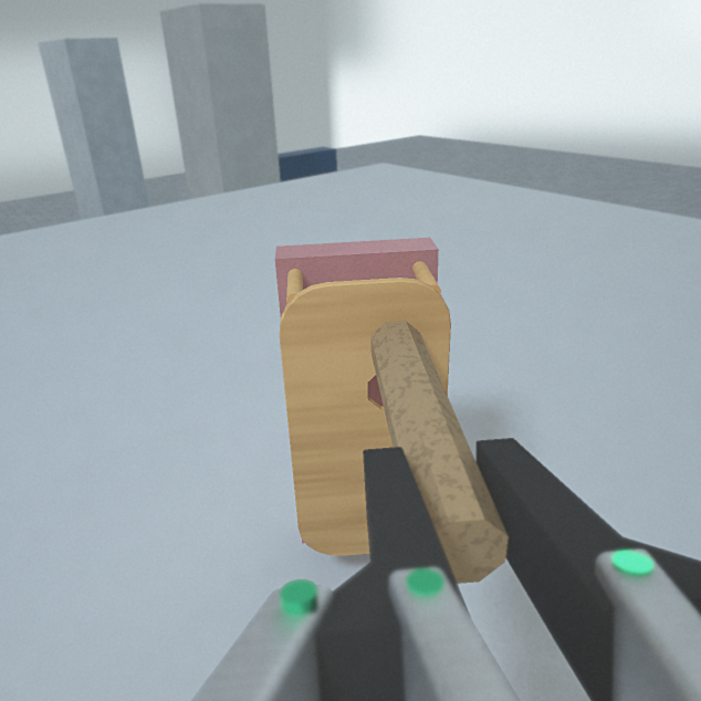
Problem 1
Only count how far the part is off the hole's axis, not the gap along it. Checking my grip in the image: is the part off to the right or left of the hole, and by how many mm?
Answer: Right, 5.2 mm

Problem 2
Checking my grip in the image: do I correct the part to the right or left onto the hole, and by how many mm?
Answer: Left, 5.2 mm

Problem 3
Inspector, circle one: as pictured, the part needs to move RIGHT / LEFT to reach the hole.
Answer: Left

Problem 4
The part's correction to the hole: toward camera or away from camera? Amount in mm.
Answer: Away from camera, 16.5 mm.

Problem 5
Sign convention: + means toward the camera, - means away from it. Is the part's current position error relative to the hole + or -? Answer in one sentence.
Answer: The error is +.

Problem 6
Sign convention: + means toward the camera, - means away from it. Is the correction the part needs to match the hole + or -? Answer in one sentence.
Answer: The correction is -.
